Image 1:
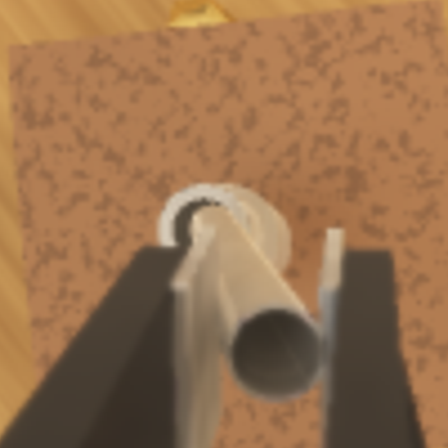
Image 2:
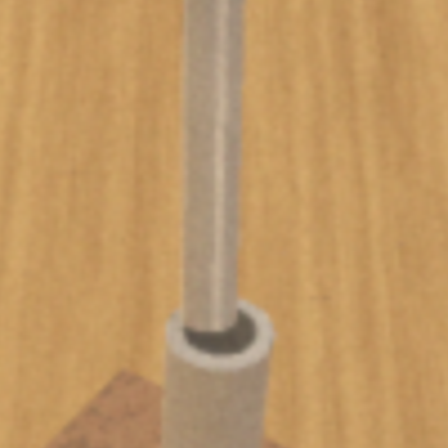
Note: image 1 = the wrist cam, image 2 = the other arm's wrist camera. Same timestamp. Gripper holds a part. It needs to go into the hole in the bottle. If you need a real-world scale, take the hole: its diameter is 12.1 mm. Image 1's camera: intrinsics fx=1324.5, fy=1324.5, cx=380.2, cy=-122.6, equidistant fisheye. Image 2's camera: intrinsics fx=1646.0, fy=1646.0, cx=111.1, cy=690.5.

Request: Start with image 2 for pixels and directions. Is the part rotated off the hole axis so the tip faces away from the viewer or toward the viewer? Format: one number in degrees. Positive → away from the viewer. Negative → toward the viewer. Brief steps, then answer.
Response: Tip at [209, 318]
30 mm back along its center line: [211, 136]
If it were straight, that would be at [221, 157]
The difference has a component of 24.0 px away from the viewer
At about 4.21 px/mm, that's 24.0 / 4.21 = 5.7 mm
Its back end leans asin(5.7 / 30) = 11° that way, so its tip points toward the viewer
Answer: -11
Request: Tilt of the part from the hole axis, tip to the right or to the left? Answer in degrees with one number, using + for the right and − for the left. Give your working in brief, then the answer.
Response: Tip at [209, 318]
30 mm back along its center line: [211, 136]
If it were straight, that would be at [221, 157]
The difference has a component of 10.9 px to the left
At about 6.89 px/mm, that's 10.9 / 6.89 = 1.6 mm
Its back end leans asin(1.6 / 30) = 3° that way, so its tip points to the right
Answer: 3
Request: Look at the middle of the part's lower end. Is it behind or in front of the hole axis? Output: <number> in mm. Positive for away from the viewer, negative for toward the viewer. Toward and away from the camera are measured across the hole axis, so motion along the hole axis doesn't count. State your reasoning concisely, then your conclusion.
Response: Tip at [209, 318], hole at [220, 330]
Gap along the axis ≈ 1.5 mm
Pushed straight in, it lands at [208, 325]
Its miss has a component of 4.1 px away from the viewer
Scale that way ≈ 4.25 px/mm
Offset = 4.1 / 4.25 = 1.0 mm
Answer: 1.0
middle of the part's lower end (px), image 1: [213, 227]
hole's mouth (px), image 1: [203, 229]
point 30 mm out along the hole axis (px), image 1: [180, 221]
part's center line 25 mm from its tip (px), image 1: [219, 239]
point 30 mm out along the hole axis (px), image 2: [233, 171]
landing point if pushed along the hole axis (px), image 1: [214, 228]
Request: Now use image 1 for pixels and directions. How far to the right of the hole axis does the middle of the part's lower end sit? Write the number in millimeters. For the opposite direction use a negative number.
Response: 2.1
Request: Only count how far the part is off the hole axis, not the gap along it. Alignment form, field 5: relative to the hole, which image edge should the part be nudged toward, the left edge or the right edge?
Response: Left edge
